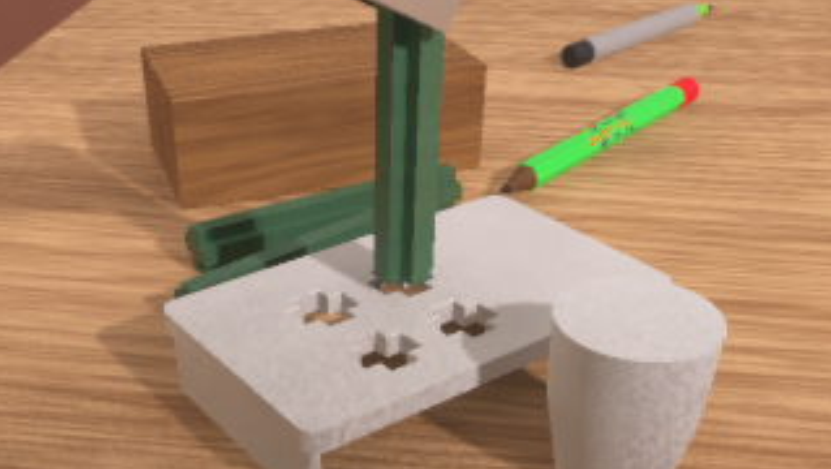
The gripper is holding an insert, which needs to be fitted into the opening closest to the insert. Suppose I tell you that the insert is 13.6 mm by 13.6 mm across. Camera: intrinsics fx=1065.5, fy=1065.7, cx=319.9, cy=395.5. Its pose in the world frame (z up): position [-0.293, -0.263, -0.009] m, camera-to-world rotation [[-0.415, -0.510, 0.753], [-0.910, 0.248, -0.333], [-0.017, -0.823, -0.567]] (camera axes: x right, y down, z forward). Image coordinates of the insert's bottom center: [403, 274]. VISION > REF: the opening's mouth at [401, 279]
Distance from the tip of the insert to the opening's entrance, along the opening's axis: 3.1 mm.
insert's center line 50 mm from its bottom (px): [409, 65]
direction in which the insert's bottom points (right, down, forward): [0.02, 0.82, 0.57]
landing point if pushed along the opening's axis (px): [402, 285]
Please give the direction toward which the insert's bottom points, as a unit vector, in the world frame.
[0.00, 0.00, -1.00]
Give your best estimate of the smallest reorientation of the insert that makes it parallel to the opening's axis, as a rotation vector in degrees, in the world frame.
[0, 0, 0]
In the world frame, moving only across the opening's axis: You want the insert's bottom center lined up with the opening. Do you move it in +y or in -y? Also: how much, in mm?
-y, 1 mm
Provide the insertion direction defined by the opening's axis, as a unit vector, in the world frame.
[0.00, 0.00, -1.00]
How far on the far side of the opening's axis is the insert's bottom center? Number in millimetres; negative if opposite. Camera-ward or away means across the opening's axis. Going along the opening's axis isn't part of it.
-3
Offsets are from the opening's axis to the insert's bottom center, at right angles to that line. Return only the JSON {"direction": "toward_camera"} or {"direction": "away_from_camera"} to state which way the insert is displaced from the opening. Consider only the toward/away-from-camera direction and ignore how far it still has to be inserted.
{"direction": "toward_camera"}
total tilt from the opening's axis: 0.0 deg
